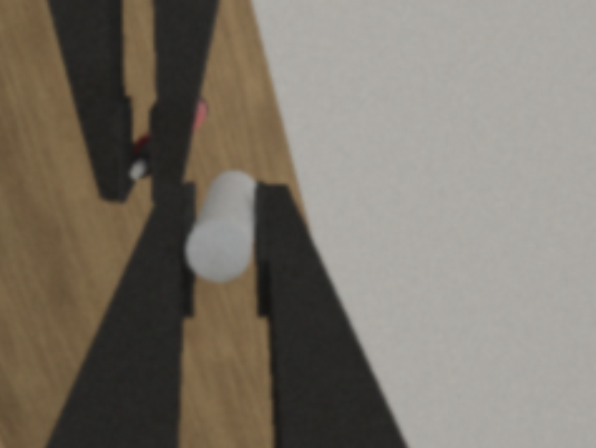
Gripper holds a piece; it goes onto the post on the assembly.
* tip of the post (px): (134, 174)
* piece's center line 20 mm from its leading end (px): (228, 215)
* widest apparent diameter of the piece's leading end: 49 px
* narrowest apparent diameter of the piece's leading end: 48 px
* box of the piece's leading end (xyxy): [209, 170, 257, 218]
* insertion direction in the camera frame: [0.04, -0.11, 0.99]
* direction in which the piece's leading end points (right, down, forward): [0.04, -0.11, 0.99]
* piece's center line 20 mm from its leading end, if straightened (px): (228, 215)
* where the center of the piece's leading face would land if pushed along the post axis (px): (235, 188)
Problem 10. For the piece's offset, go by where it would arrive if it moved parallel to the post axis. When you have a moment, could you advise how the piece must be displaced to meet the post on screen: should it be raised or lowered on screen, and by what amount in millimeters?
Raised, 3.1 mm
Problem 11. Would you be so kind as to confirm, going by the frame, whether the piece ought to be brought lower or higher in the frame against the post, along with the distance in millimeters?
Higher, 3.1 mm
